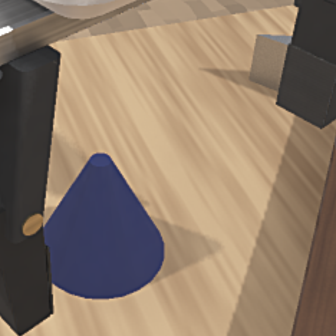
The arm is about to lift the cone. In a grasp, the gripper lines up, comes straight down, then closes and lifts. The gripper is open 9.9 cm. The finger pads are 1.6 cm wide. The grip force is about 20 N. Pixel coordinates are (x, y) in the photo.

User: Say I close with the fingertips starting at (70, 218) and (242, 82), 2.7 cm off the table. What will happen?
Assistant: It's held firmly, and lifts cleanly.
